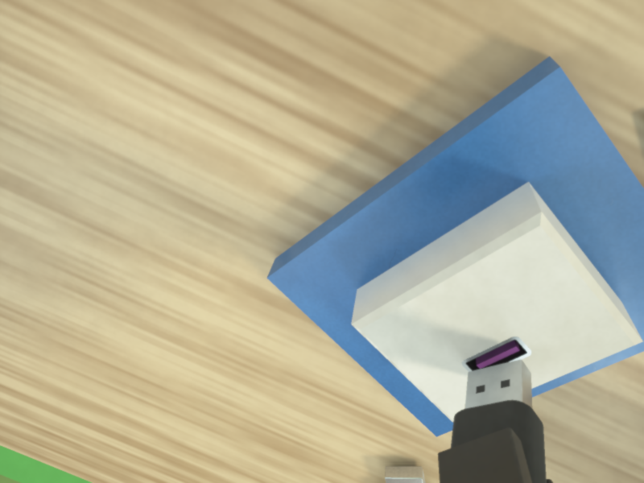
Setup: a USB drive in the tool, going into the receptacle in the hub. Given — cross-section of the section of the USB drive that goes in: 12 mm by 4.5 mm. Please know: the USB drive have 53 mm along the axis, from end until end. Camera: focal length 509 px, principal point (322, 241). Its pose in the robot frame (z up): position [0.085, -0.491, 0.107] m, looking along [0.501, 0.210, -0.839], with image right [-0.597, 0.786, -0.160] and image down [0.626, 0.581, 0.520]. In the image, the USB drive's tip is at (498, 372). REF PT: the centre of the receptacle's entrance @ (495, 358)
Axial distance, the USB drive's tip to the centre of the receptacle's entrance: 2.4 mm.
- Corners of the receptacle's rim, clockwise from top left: (464, 362), (515, 338), (528, 352), (477, 376)
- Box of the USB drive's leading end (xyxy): [467, 358, 531, 384]
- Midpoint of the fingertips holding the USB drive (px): (499, 472)
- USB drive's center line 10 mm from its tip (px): (497, 411)
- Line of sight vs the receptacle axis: 44.2°
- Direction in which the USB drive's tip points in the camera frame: [0.29, -0.57, 0.77]
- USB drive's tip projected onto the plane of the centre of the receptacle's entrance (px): (497, 363)
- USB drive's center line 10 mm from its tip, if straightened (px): (505, 410)
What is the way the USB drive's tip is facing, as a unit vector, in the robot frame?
[-0.14, 0.06, -0.99]
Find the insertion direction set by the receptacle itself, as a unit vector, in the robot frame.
[0.00, 0.00, -1.00]
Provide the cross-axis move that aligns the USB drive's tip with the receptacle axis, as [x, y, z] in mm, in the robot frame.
[-0.9, -1.5, 0.0]
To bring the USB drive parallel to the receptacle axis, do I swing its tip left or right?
Left
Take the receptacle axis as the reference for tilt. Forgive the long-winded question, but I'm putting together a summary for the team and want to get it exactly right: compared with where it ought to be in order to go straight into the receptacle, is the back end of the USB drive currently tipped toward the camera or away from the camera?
Away
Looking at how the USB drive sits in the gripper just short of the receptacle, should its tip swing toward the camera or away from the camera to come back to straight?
Its tip should swing 1.9° away from the camera.
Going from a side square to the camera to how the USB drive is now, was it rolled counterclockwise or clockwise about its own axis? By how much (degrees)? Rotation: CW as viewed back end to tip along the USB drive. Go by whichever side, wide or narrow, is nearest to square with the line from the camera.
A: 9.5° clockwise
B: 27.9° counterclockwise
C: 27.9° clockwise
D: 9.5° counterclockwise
B
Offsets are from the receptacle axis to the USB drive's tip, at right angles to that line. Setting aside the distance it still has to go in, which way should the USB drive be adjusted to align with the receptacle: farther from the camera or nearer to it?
Nearer
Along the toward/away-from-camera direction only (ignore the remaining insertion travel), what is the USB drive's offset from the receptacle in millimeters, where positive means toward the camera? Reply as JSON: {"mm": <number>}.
{"mm": -1.7}
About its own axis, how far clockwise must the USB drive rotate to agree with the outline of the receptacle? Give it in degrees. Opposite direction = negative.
-6.0
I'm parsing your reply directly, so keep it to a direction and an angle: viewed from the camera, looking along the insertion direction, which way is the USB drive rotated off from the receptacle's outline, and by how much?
clockwise 6.0°
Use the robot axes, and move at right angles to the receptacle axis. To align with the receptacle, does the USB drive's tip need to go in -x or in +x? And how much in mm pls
-x, 0.9 mm
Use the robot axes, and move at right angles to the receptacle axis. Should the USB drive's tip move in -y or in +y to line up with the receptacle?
-y
